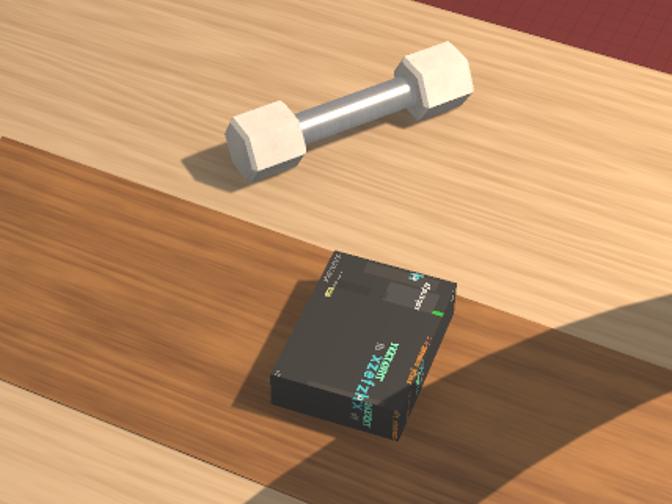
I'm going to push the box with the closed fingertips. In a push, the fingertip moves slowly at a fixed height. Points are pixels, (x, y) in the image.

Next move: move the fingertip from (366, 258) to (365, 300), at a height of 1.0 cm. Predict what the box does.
It slides along with almost no turn.
